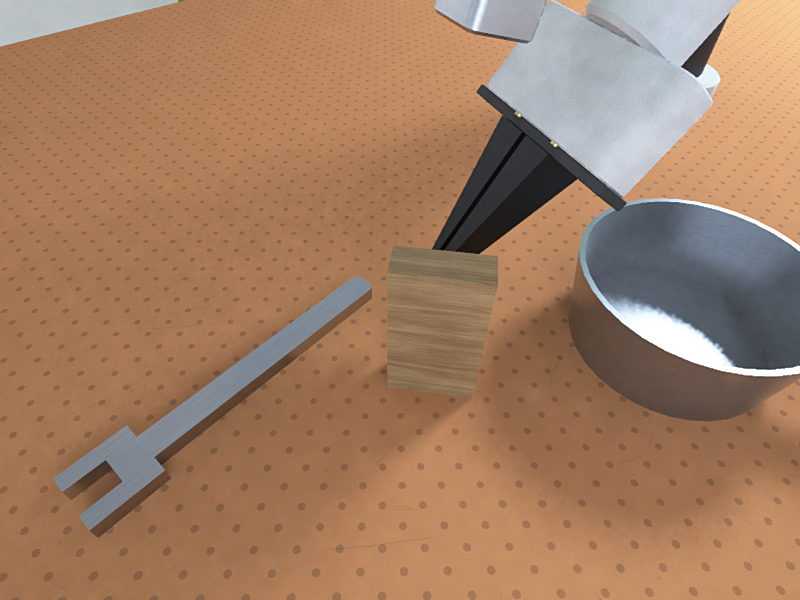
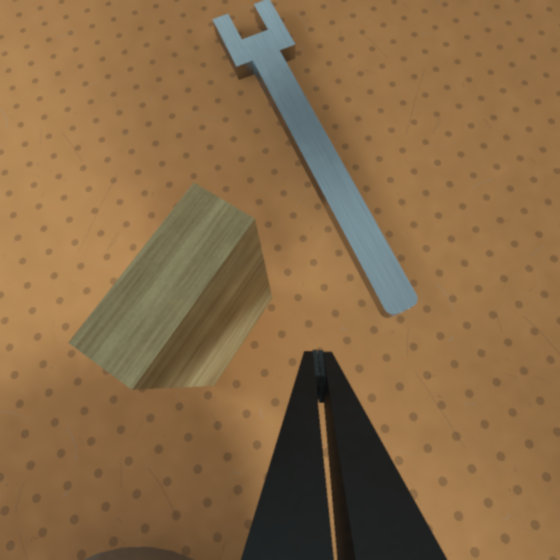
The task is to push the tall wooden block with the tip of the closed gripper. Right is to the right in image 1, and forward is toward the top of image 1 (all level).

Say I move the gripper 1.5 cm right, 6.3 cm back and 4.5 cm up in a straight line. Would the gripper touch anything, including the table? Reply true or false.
true
